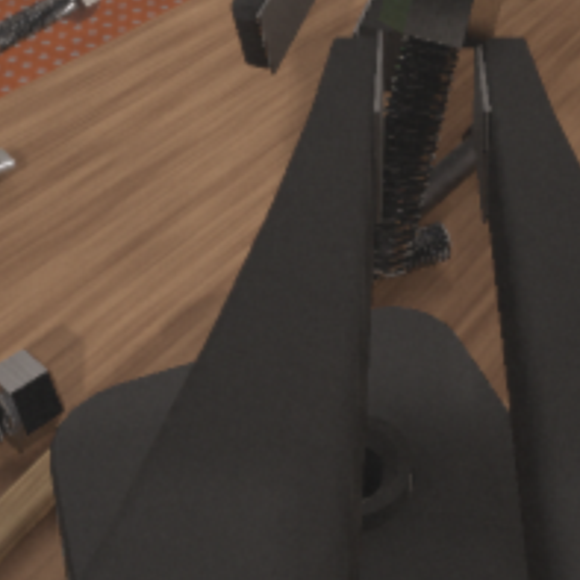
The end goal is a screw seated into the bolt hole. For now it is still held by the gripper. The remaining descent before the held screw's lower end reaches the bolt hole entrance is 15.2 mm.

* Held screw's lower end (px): (376, 264)
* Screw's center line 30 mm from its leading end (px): (434, 34)
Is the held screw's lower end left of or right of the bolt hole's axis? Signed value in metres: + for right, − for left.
0.0034
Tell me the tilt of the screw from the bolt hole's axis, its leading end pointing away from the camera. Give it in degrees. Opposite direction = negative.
-18.1
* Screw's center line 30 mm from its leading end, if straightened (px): (376, 53)
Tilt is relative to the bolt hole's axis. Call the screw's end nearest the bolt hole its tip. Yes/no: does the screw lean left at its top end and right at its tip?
no
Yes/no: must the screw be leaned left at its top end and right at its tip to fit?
yes
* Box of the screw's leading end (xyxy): [346, 251, 405, 277]
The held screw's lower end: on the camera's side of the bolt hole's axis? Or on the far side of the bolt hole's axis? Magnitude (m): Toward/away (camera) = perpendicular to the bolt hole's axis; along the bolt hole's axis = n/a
Far side, 0.0165 m
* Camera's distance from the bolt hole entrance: 14.6 cm
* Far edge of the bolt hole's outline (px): (349, 434)
